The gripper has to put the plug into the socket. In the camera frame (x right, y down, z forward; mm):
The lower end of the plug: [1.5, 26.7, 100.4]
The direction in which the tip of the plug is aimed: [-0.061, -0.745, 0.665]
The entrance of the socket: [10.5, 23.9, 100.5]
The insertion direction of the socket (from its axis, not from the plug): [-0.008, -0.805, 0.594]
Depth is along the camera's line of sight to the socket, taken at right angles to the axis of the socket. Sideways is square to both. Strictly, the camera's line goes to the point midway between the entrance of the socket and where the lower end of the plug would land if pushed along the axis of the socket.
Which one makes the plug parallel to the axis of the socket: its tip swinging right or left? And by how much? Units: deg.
3.4° right
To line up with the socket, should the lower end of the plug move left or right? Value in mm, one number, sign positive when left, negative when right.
-9.1
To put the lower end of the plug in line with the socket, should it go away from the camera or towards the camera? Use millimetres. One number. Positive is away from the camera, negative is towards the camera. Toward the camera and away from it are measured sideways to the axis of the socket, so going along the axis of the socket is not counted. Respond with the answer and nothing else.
-1.0
